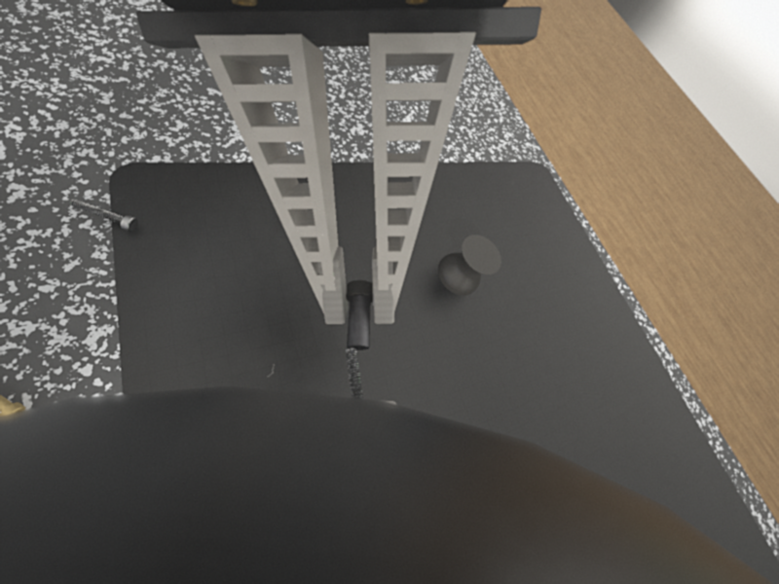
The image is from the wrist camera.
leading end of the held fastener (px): (351, 349)
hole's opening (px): (357, 347)
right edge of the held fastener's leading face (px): (356, 349)
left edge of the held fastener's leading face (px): (345, 350)
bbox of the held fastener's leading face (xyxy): [345, 348, 356, 351]
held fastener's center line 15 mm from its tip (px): (356, 393)
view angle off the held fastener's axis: 76°
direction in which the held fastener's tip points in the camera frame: [-0.18, -0.90, 0.39]
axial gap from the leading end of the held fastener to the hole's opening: 1 mm
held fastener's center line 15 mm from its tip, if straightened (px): (348, 394)
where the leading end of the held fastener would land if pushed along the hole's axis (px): (351, 347)
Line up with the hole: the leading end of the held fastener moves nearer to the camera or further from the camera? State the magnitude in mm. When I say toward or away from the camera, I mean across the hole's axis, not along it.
0 mm
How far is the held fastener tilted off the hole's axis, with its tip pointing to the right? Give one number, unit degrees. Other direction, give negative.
-11
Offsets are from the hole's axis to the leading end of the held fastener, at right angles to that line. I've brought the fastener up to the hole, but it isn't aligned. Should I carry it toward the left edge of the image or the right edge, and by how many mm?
The right edge, 2 mm
